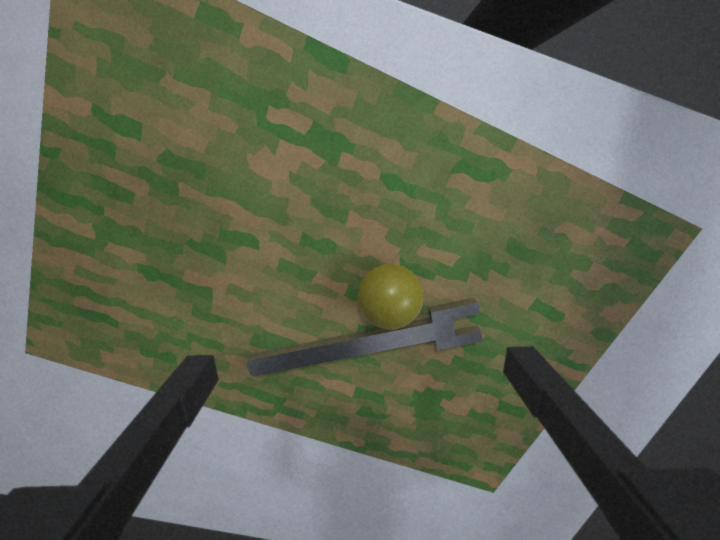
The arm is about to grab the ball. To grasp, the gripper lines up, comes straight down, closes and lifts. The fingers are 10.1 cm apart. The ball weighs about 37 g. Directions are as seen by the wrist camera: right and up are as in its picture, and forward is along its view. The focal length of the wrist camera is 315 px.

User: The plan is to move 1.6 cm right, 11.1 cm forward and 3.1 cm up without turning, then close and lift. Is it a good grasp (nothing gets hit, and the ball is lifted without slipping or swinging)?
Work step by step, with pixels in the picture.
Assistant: Open fingertips: [311, 274] and [454, 270]
Their height above the table: 3.4 cm
Way in: clear.
The fingers overlap it by 0.6 cm from their tips.
They only catch its edge, so the first finger pushes it aside.
Answer: No.

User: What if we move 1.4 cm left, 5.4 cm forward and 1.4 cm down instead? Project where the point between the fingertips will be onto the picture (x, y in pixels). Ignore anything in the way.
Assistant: [334, 358]

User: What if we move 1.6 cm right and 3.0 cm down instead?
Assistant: [407, 448]
